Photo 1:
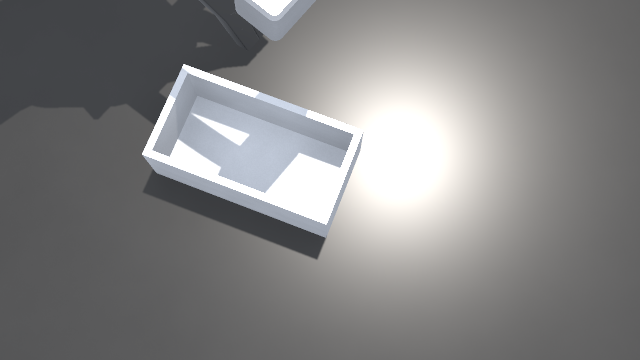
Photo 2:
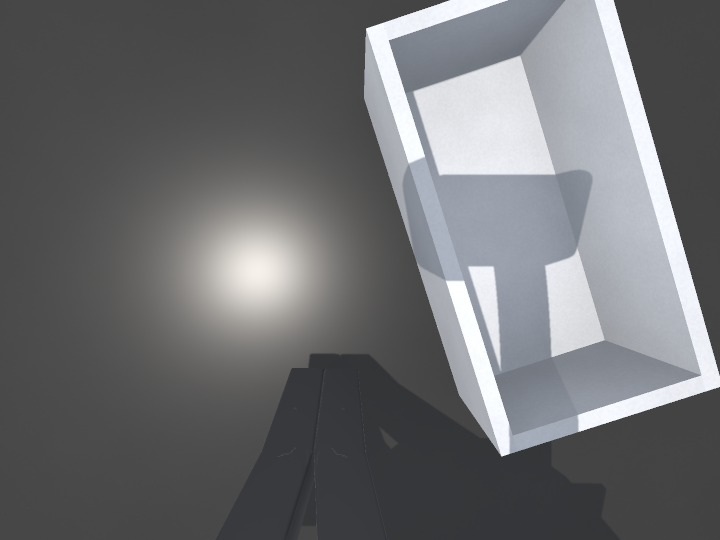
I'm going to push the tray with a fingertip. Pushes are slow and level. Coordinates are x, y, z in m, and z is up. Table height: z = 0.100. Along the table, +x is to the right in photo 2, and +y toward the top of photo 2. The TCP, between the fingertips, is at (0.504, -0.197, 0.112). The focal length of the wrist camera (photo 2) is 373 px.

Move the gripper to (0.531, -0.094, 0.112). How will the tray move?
It slides, and turns clockwise by about 20° (seen from above).

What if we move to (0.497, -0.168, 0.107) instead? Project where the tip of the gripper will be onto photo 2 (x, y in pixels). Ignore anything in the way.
(304, 283)

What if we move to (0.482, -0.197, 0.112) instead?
(251, 381)
